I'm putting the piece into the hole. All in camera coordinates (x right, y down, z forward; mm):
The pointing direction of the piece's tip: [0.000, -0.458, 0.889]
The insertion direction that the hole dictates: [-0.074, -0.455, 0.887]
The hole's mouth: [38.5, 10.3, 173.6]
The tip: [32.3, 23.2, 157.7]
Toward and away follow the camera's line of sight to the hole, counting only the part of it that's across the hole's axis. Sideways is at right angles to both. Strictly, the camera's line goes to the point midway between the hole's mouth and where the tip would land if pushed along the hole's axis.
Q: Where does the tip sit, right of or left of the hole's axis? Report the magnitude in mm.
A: Left, 9 mm
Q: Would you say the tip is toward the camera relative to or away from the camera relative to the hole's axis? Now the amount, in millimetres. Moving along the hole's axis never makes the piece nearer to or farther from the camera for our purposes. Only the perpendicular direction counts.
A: 0 mm
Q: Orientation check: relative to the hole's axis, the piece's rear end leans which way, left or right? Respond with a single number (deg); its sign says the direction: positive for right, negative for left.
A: -4
